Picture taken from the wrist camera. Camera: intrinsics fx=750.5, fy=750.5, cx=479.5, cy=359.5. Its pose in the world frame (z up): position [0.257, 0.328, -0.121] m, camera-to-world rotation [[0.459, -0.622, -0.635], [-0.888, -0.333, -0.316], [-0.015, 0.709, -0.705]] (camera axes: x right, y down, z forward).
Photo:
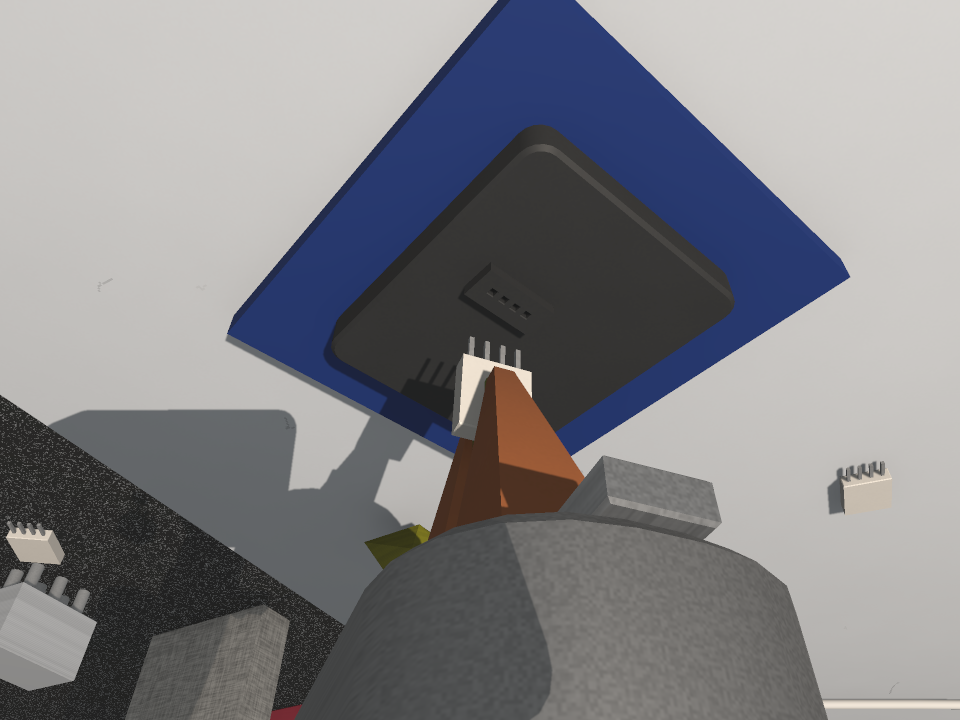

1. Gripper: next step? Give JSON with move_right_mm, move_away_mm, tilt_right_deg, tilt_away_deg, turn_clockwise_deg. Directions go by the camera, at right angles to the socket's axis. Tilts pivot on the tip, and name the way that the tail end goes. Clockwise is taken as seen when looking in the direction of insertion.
{"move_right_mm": 3.5, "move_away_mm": 3.2, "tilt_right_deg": 1, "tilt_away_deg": -2, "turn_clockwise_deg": 20}
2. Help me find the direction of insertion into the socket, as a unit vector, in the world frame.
[0.00, 0.00, -1.00]
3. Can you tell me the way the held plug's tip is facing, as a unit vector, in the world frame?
[0.04, 0.00, -1.00]
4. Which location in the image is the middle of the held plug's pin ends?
[494, 345]
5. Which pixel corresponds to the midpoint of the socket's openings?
[509, 304]
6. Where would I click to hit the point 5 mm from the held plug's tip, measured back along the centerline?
[494, 362]
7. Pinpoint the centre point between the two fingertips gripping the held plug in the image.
[489, 391]
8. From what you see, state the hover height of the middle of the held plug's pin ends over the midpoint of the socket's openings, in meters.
0.0170 m
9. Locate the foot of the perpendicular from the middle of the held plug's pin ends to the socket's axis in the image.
[510, 355]
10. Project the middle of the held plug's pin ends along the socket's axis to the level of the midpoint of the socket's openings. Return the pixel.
[494, 293]
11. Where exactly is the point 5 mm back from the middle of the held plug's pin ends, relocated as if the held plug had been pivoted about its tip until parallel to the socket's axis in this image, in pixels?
[494, 361]
